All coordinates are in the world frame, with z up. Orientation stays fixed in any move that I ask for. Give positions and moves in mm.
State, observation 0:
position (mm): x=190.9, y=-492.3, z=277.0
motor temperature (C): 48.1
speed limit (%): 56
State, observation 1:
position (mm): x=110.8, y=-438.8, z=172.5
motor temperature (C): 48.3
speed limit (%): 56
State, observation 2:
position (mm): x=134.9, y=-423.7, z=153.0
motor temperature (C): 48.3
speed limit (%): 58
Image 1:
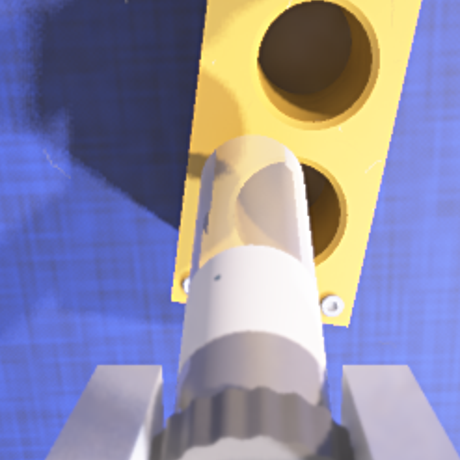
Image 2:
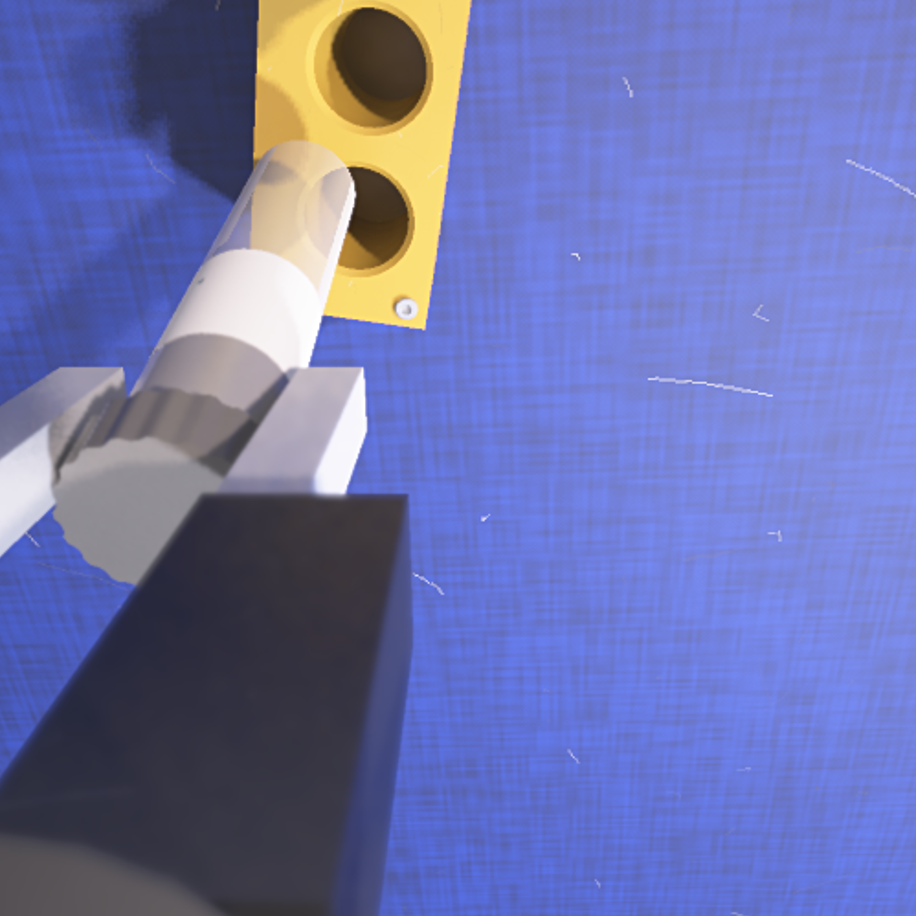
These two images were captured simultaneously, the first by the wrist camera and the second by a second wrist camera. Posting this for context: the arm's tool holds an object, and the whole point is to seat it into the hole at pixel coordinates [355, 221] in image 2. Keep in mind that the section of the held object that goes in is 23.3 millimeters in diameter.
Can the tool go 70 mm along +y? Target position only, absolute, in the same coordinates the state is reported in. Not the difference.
x=134.9, y=-353.7, z=153.0

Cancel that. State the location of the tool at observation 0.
x=190.9, y=-492.3, z=277.0
